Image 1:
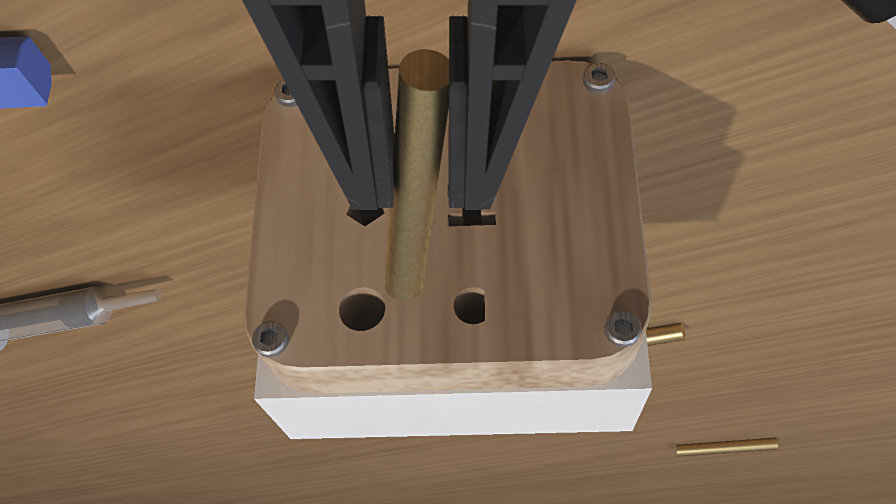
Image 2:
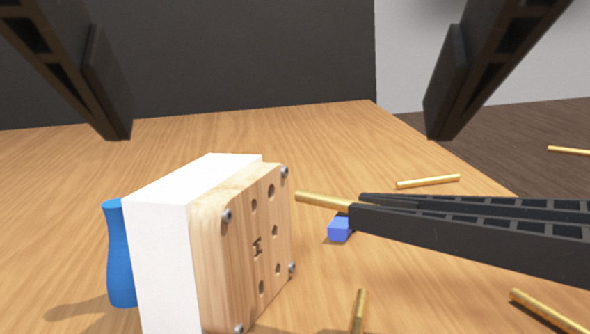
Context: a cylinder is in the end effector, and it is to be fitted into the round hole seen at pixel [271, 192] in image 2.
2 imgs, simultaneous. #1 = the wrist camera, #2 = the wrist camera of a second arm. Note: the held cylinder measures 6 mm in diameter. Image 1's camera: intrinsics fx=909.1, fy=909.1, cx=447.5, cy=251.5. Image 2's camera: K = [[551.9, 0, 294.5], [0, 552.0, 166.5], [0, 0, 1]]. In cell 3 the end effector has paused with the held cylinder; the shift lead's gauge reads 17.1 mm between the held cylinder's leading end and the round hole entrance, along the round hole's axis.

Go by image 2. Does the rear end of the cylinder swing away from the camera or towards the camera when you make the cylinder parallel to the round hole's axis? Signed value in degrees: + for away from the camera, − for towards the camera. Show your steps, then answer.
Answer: If it were straight, the cylinder would be seen about 69° from end-on
It's seen about 62° from end-on
Its rear end leans 69 - 62 = 7° towards the camera, so its tip points away from the camera
Answer: +7
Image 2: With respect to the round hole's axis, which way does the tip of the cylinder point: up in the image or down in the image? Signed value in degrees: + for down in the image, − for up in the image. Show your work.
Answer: Tip at [297, 195]
20 mm back along its center line: [338, 203]
If it were straight, that would be at [341, 197]
The difference has a component of 6.2 px down in the image
At about 2.35 px/mm, that's 6.2 / 2.35 = 2.6 mm
Its rear end leans asin(2.6 / 20) = 7° that way, so its tip points up in the image
Answer: -7
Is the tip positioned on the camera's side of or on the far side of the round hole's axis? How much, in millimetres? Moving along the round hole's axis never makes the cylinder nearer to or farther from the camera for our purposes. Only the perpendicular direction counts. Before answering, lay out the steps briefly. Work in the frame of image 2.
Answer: Image 2: tip at [297, 195], round hole at [271, 192]
Image 1: tip at [403, 283], round hole at [362, 309]
Let g be the gap along the axis, d the offset away from image 2's camera, and s the offset downward in image 2
s ≈ 0.5 mm
In image 2 it looks 11.7 mm out along the axis: 0.92 g + 0.4 d = 11.7
In image 1 it looks 7.5 mm across the axis (right is positive): -0.74 d + 0.68 s = 7.5
Solving: g = 16.9 mm, d = -9.7 mm
Answer: 9.7 mm to the camera's side
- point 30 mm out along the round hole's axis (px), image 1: [330, 232]
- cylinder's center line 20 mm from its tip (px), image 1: [411, 215]
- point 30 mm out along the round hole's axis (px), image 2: [332, 196]
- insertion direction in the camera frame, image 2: [-0.93, -0.04, 0.36]
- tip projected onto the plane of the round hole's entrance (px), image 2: [262, 192]
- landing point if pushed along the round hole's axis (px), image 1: [414, 322]
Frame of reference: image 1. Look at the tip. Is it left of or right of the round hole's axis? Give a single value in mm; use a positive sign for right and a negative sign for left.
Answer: +7.9
